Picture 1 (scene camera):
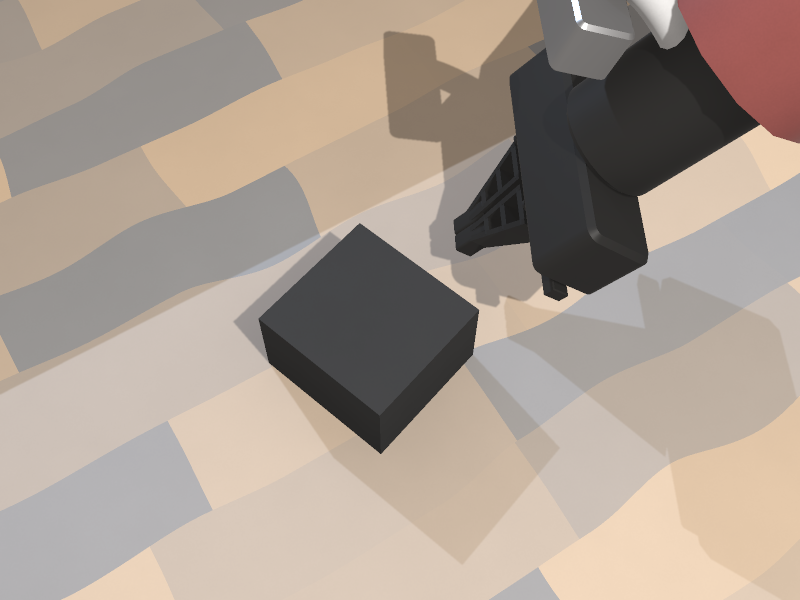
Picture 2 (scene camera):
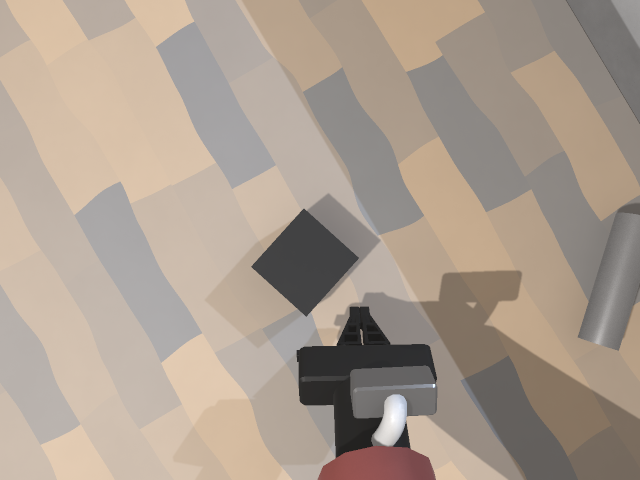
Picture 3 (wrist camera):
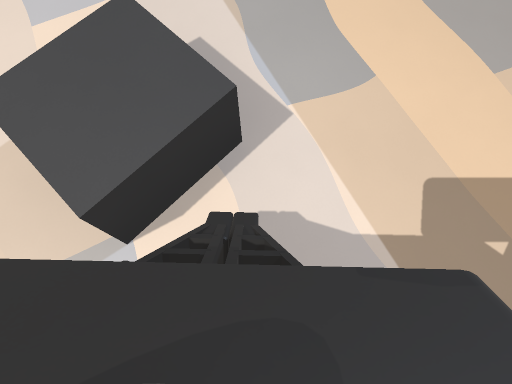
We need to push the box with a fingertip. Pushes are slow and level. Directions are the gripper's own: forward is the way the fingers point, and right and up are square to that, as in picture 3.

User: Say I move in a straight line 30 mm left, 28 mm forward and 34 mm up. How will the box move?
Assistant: It slides, and turns counterclockwise by about 15° (seen from above).
